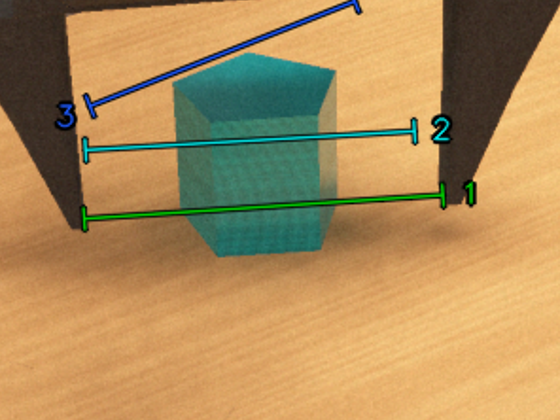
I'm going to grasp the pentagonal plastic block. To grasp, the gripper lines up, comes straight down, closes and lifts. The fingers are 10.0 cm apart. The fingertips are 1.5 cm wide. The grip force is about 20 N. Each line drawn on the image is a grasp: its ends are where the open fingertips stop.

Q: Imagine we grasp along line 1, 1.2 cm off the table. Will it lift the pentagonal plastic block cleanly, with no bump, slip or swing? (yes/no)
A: yes
